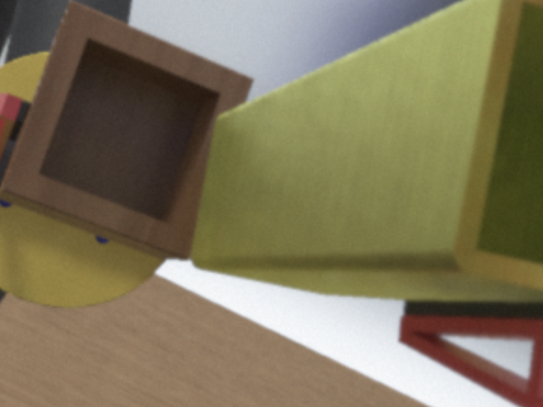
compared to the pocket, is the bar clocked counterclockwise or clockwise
counterclockwise

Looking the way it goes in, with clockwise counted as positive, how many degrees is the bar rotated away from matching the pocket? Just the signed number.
-9

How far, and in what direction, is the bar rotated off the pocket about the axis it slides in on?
9 degrees counterclockwise

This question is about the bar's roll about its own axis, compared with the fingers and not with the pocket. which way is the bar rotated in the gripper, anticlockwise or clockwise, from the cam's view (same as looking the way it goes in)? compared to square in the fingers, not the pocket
clockwise

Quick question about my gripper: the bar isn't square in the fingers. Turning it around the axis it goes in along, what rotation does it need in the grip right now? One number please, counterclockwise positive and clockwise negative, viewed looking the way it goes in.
3°

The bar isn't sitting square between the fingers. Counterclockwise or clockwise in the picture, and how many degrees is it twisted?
Clockwise, 3°

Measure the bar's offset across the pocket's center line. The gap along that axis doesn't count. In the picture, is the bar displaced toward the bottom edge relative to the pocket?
Yes

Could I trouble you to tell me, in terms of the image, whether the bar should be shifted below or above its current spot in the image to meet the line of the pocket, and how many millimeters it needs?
Above, 16.4 mm

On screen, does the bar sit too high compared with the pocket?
No

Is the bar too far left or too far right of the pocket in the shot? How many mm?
Right, 23.7 mm

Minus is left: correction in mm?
-23.7 mm

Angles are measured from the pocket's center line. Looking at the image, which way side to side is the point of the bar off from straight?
Left

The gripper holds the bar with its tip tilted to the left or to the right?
The tip is tilted to the left.

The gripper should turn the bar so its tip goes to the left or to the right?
So the tip goes to the right.
